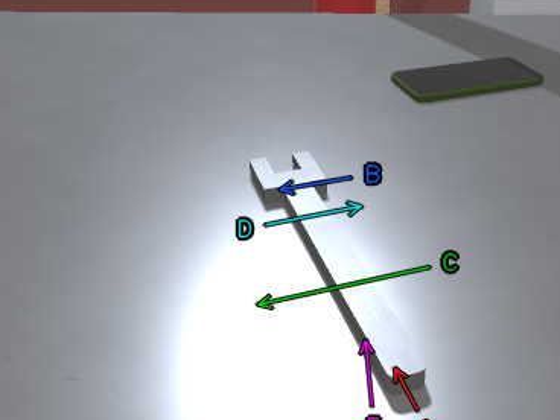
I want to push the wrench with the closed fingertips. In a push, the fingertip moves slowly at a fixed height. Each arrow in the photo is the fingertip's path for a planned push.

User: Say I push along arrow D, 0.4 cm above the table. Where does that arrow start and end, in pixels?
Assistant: From (265, 224) to (360, 206)

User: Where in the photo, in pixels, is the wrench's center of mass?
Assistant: (324, 239)

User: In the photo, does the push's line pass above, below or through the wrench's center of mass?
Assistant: Above it

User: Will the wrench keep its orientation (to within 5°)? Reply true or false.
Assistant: false
